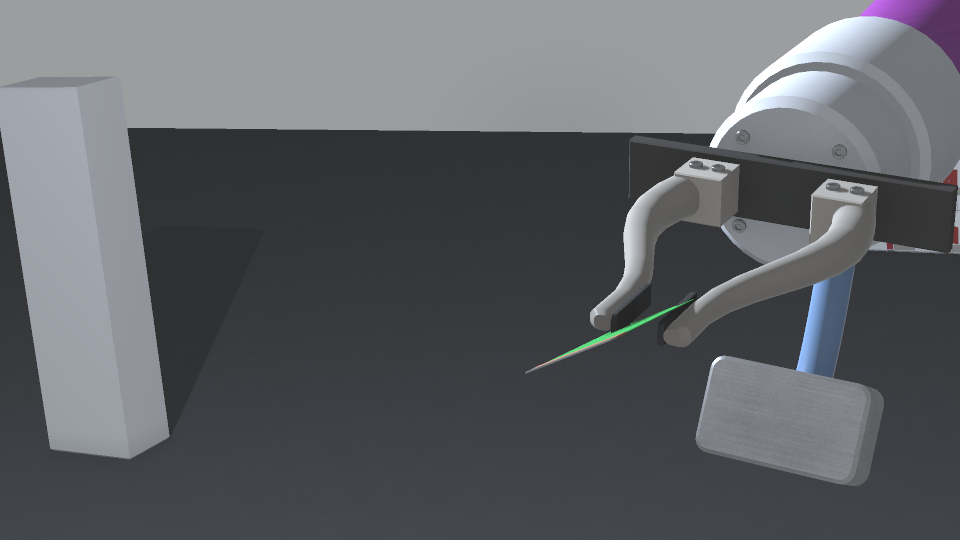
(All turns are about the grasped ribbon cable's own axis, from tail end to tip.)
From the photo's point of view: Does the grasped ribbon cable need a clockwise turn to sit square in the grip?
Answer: Yes
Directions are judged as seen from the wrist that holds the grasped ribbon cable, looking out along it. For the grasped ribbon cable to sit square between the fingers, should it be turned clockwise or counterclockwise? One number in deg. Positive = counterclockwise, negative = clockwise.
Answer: 31
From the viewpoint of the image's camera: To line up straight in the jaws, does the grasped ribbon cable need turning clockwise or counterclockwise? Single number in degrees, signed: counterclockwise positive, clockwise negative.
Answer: -31
